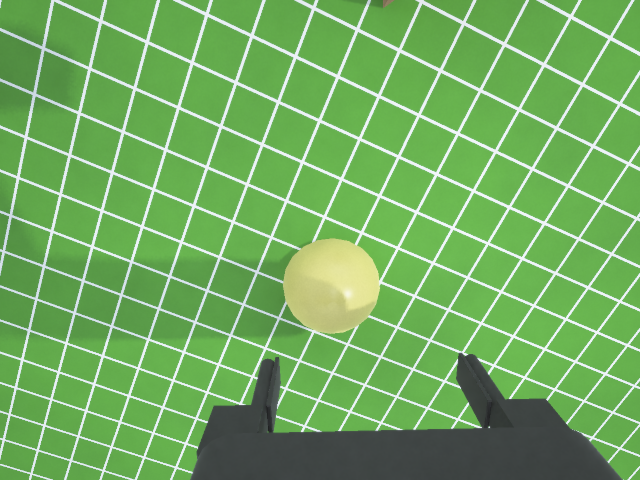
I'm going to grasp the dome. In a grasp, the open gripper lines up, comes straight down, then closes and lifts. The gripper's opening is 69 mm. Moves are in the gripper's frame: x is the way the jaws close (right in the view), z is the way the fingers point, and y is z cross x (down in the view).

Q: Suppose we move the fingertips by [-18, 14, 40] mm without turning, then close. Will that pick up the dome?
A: No.

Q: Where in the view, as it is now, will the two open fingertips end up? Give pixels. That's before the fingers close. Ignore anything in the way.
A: [253, 344] and [389, 341]

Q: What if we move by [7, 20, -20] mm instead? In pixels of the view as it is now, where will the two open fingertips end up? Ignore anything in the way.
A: [296, 453] and [491, 449]

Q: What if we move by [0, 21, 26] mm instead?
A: [288, 373] and [433, 369]
